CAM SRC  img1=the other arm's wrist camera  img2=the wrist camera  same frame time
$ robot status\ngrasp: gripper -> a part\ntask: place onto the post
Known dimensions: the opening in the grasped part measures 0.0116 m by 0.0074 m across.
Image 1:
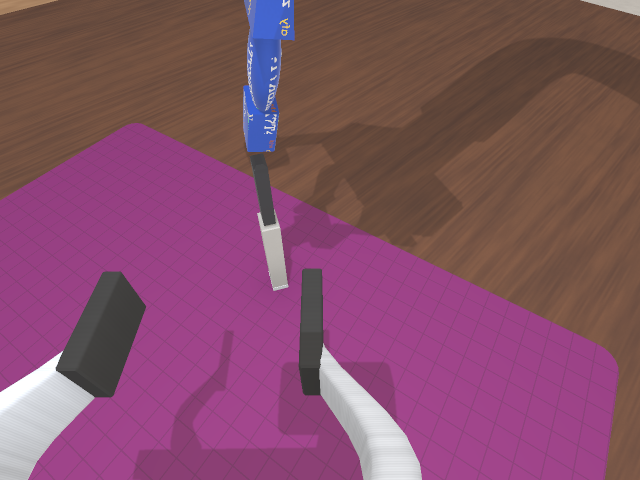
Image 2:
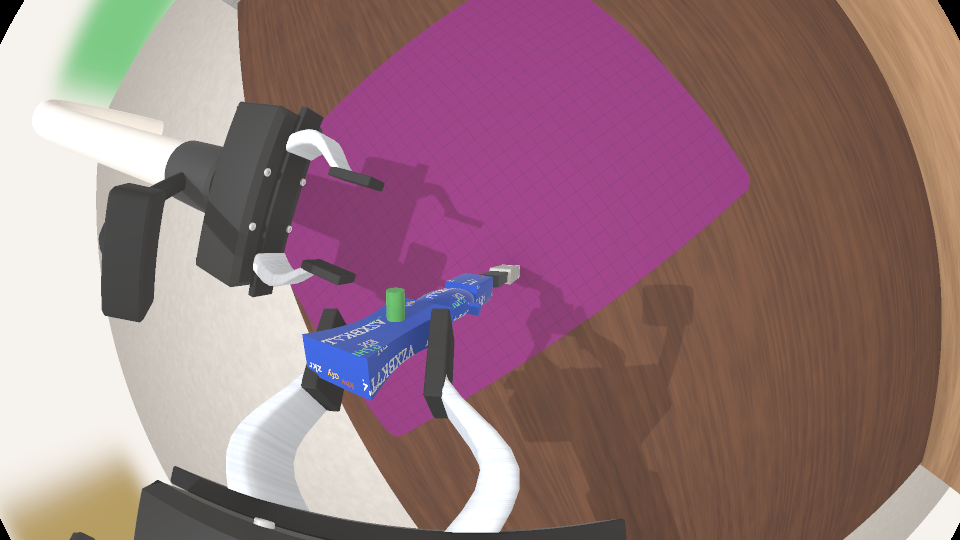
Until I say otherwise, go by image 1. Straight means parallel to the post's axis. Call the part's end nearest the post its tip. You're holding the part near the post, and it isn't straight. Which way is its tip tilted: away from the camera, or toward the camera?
away
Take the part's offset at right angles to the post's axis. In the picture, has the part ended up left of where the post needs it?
No
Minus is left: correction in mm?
-2 mm
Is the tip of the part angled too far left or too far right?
Too far left
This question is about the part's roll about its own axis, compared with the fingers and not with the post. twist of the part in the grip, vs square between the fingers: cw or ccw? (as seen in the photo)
cw
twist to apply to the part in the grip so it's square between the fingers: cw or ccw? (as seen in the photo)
ccw
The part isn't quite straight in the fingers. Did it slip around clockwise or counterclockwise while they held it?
It slipped around clockwise, 4 degrees.
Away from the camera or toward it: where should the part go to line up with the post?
Away from it
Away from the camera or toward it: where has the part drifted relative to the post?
Toward it
